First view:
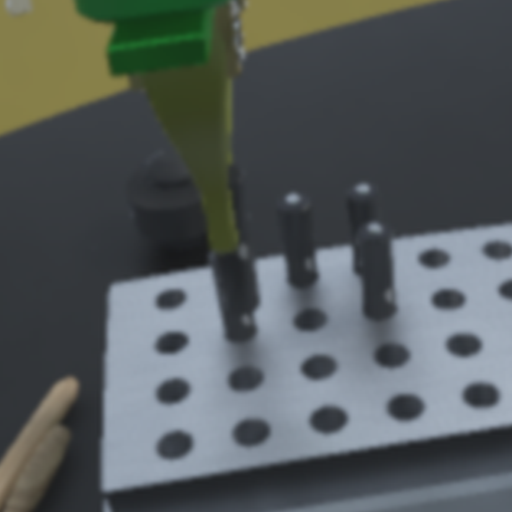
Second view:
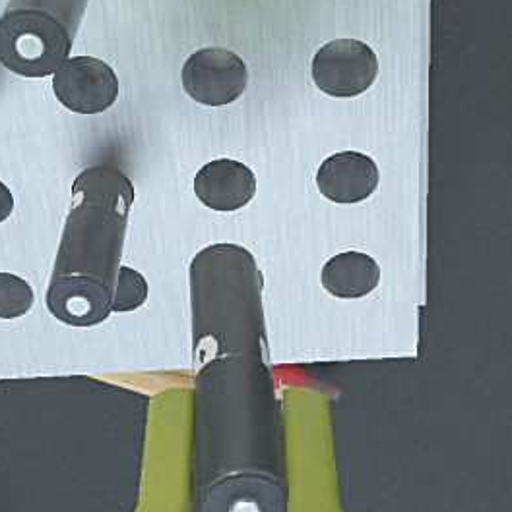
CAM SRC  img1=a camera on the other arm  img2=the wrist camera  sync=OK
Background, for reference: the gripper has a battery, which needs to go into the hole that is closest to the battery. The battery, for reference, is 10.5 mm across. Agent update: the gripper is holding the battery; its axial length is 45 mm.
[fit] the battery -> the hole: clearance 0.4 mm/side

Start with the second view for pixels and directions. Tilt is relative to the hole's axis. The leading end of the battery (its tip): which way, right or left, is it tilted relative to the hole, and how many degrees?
Left, 4°
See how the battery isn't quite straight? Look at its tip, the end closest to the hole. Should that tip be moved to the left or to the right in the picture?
Right
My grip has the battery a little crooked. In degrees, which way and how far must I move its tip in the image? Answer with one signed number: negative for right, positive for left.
-4°
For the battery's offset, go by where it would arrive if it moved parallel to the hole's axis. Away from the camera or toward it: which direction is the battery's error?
Toward the camera.
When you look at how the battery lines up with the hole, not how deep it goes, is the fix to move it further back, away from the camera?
Yes
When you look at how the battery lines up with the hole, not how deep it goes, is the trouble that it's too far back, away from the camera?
No
